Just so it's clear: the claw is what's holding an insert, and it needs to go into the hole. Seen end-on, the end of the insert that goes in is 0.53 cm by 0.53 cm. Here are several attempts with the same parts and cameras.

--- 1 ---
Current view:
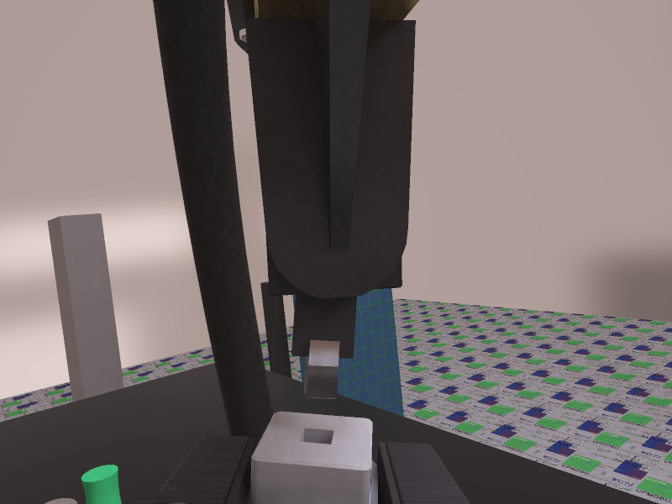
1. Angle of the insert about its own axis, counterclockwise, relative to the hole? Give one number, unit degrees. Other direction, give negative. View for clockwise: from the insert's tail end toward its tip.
+13.3

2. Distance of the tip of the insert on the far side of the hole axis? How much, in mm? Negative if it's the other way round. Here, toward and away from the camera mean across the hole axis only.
+1

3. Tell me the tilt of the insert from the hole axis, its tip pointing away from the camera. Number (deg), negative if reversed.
-9.9

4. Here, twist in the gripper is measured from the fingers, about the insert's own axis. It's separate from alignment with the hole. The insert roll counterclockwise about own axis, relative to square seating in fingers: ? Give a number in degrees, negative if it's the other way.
-0.4
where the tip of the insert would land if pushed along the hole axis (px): (317, 432)
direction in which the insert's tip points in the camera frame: [-0.06, 0.99, -0.09]

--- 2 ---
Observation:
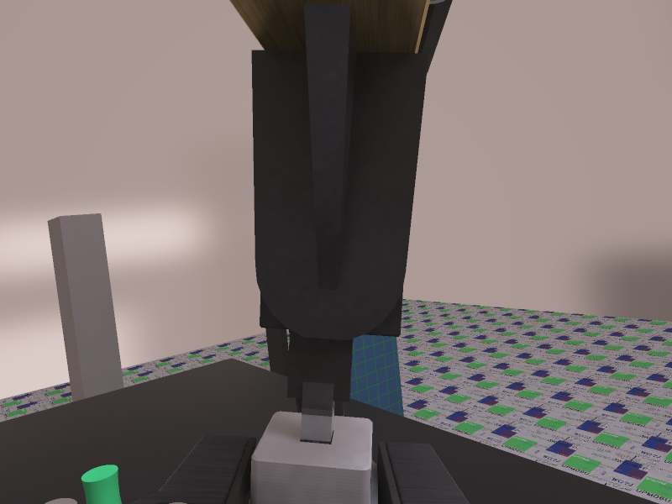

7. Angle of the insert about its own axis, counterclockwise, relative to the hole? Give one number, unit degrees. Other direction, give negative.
0.0

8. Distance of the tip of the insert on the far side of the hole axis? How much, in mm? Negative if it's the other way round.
0

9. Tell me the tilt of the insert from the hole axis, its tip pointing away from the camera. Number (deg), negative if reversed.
0.0

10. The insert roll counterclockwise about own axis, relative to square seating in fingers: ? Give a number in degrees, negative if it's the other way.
0.0
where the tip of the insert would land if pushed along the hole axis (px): (317, 435)
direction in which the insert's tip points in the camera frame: [-0.05, 1.00, 0.08]

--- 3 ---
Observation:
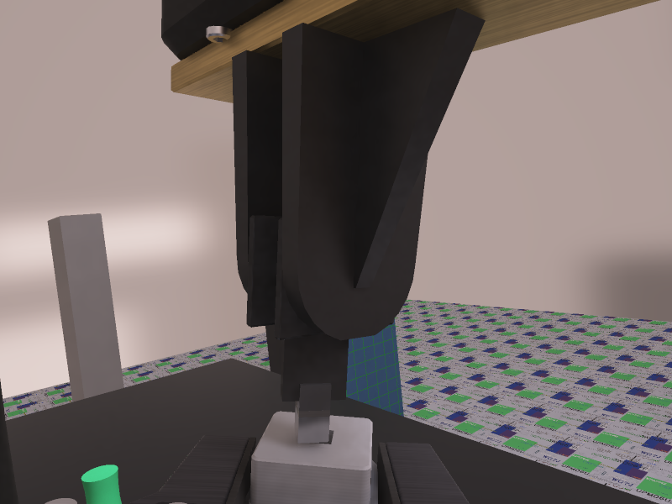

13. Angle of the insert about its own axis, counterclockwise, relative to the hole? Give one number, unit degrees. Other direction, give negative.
+16.0

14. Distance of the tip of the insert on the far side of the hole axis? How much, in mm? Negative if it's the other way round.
-2

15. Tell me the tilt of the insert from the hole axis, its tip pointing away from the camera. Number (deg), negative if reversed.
0.0

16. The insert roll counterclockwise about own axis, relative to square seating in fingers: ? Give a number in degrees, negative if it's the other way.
-26.5
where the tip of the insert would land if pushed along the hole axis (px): (310, 441)
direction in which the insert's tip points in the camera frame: [-0.05, 1.00, 0.08]

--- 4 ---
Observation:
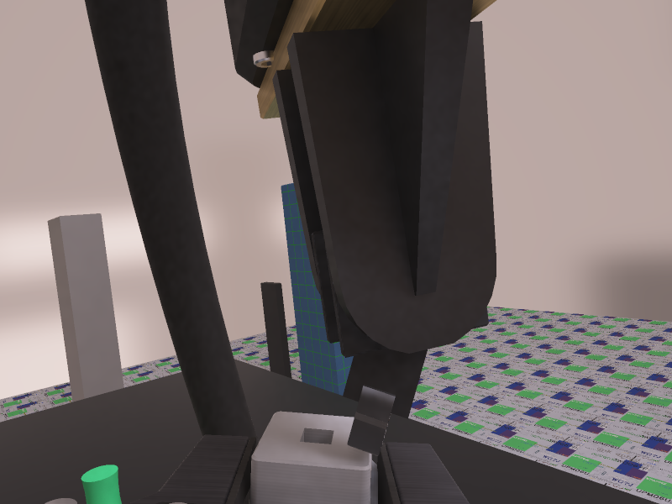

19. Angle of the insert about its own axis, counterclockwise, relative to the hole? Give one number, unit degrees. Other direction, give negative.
-8.0

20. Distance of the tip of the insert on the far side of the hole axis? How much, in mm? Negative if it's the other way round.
-7

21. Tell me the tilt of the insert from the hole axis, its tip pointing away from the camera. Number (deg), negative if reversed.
-1.4

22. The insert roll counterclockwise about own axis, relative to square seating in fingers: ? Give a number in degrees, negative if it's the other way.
-26.7
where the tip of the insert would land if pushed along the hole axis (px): (364, 457)
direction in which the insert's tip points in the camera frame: [-0.26, 0.96, 0.06]

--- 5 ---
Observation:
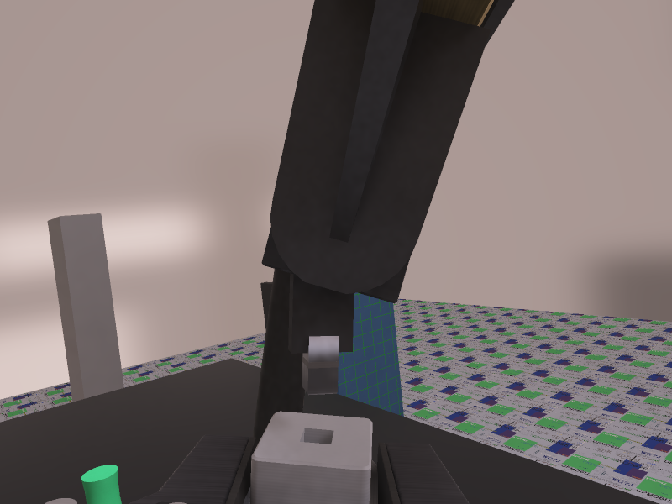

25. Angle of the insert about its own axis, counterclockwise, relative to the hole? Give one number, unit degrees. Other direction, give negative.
+19.5

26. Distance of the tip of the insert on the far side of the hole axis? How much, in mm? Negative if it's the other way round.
0

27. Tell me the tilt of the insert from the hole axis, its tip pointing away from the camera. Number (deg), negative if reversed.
-5.0

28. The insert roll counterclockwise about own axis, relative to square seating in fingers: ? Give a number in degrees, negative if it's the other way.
+19.6
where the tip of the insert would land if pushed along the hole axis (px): (317, 435)
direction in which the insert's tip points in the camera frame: [-0.02, 1.00, 0.00]

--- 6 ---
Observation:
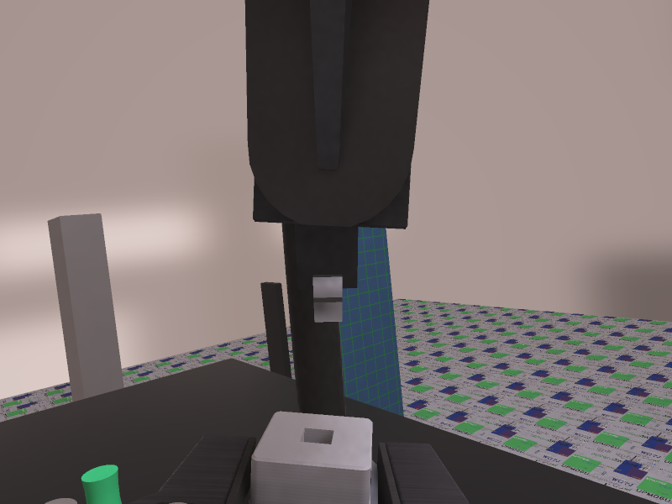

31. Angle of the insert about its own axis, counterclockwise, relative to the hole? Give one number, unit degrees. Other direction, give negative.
+6.5

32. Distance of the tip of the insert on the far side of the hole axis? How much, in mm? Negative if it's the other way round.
+9

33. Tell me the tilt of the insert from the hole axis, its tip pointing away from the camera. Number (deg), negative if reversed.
+24.1

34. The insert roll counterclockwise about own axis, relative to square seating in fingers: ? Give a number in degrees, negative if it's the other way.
+6.2
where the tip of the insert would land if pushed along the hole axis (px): (323, 414)
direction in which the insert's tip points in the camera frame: [0.01, 0.88, 0.48]

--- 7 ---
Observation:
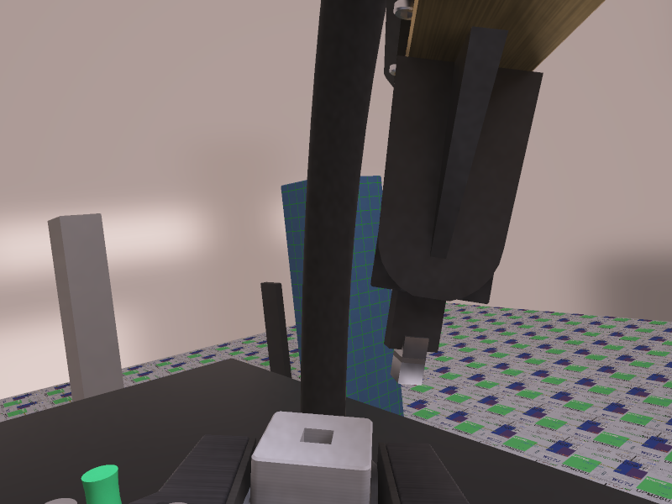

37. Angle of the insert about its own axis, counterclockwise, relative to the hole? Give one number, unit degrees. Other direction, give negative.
+16.7

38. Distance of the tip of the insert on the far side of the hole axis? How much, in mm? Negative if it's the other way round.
+19

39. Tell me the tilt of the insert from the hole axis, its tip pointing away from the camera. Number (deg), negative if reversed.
-0.9

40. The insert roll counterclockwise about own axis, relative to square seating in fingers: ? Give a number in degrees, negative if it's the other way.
+16.7
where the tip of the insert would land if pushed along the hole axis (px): (404, 402)
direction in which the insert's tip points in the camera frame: [-0.14, 0.99, 0.07]
